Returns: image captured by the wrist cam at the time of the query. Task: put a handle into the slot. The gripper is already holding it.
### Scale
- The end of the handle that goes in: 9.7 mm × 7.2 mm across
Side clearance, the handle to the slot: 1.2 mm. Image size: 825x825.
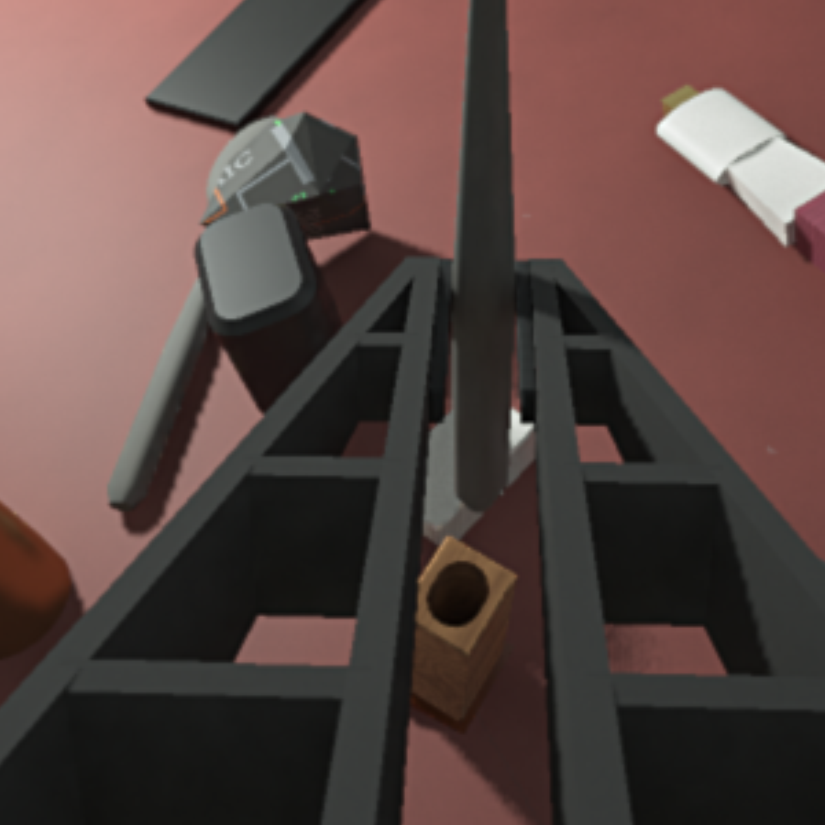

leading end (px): (481, 497)
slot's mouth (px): (458, 593)
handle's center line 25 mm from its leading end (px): (482, 391)
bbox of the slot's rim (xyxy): [426, 561, 489, 627]
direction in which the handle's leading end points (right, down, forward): [0.01, 0.74, 0.67]
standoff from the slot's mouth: 2.8 cm
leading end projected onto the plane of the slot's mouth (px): (473, 563)
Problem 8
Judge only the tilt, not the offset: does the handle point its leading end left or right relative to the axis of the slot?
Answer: right
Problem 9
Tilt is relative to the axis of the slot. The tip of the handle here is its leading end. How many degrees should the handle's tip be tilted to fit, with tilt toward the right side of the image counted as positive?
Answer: -3°
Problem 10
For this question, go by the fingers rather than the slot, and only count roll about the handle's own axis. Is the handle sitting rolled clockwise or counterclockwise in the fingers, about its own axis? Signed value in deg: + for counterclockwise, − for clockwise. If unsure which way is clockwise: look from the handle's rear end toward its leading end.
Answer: -31
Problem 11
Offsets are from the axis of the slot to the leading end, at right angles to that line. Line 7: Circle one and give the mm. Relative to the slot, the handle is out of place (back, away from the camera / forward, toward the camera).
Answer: Back, away from the camera, 6 mm
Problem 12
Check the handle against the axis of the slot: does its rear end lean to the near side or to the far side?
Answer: far side
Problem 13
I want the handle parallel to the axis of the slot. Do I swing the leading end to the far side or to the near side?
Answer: far side
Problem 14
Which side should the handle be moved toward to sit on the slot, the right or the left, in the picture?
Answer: left
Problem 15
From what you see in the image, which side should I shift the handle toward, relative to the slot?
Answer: The left
